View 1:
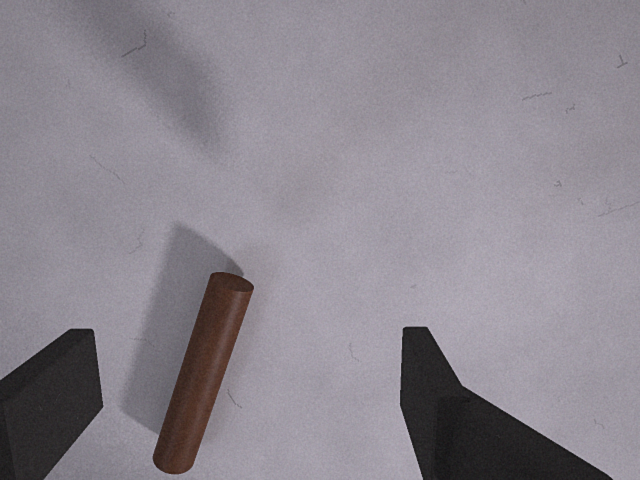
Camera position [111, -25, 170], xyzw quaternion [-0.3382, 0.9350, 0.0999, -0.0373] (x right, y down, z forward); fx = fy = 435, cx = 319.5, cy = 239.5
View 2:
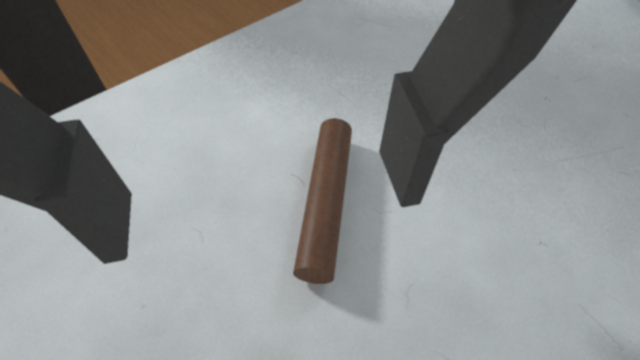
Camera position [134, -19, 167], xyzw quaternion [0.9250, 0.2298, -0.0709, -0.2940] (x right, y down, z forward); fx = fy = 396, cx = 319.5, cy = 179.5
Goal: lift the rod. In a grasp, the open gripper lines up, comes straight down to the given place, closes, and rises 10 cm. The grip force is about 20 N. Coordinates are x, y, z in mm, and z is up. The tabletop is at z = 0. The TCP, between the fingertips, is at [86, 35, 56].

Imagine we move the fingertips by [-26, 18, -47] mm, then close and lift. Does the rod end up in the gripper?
No

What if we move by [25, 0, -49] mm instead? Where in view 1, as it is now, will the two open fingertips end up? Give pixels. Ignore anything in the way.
[108, 268] and [330, 266]

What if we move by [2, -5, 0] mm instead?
[102, 351] and [406, 350]

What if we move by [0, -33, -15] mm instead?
[184, 268] and [463, 266]
